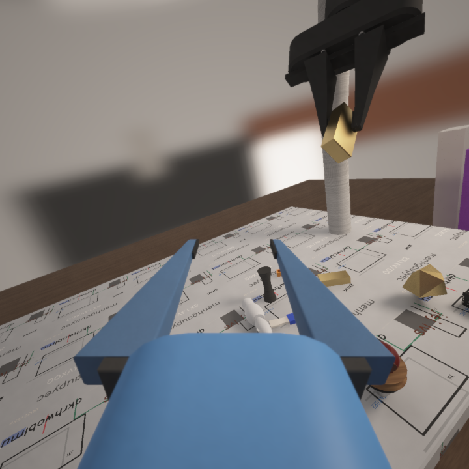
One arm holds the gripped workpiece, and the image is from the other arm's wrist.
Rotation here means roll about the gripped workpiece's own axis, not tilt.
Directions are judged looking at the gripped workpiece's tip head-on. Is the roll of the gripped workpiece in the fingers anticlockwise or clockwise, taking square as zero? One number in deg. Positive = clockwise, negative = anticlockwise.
-25.0
